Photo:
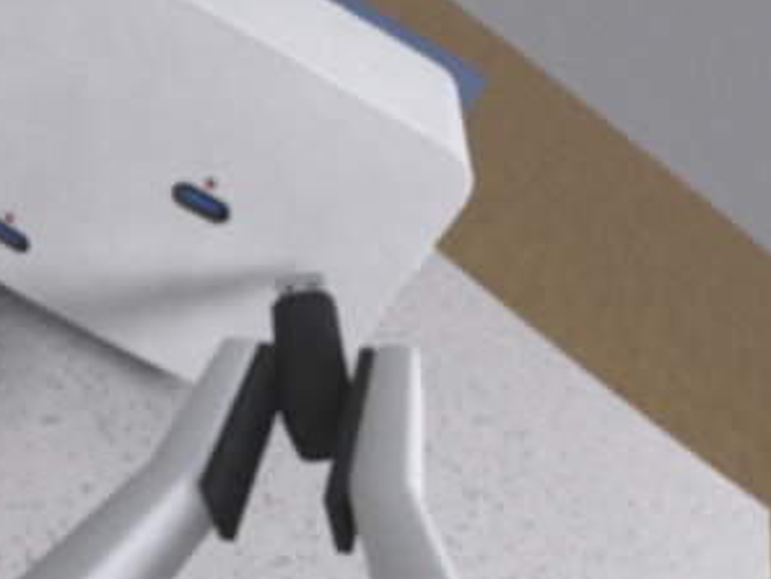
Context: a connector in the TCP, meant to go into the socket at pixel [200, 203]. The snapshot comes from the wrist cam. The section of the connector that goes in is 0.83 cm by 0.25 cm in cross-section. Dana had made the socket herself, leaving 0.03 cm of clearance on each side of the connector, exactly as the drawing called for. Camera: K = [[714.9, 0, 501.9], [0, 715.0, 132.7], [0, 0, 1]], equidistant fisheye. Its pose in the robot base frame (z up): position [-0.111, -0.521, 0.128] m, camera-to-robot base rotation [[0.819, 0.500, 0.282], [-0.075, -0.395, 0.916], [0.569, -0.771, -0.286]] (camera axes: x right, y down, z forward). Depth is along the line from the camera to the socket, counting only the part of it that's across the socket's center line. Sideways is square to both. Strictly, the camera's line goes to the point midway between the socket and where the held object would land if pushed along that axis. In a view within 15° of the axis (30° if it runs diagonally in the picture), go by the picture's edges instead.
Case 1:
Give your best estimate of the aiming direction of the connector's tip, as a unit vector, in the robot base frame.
[-0.26, 0.97, -0.02]
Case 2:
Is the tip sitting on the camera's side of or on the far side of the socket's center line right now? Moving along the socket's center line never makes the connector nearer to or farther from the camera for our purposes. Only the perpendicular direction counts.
far side
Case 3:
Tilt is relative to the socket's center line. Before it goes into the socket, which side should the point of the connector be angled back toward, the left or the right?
It should be angled back toward the right.
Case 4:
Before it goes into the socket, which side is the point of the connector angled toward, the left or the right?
It's angled toward the left.
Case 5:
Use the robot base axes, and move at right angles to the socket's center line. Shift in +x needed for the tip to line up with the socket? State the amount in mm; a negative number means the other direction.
-20.4
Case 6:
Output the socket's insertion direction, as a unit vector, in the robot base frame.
[-0.06, 1.00, 0.00]
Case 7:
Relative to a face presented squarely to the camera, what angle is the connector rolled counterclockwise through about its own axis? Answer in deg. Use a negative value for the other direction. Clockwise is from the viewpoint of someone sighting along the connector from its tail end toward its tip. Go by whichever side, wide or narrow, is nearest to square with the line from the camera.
3
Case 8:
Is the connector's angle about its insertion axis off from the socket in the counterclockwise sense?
Yes.
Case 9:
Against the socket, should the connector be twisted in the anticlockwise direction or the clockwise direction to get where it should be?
clockwise
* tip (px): [300, 278]
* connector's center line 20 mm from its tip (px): [311, 367]
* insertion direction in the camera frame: [-0.12, -0.42, 0.90]
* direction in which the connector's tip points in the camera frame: [-0.29, -0.50, 0.81]
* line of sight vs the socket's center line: 34°
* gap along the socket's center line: 2.2 mm
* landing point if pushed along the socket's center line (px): [301, 271]
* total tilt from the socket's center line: 12°
